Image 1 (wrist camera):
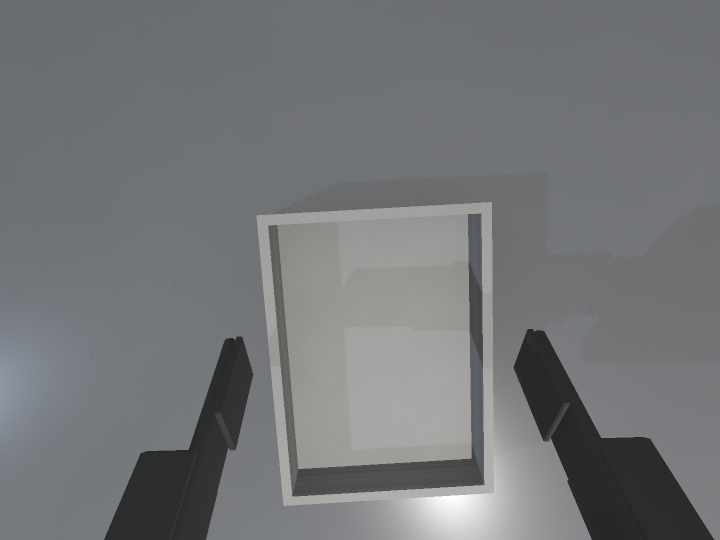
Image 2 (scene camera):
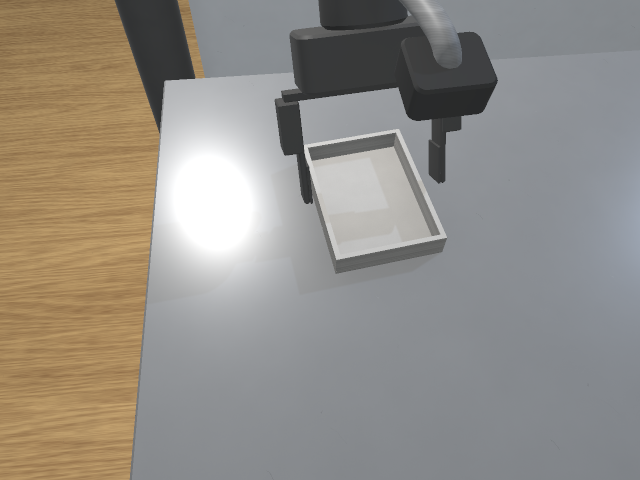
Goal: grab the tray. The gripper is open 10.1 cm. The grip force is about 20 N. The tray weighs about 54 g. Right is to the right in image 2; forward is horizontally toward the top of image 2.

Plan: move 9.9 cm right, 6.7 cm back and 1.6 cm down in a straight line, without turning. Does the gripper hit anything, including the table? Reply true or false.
true
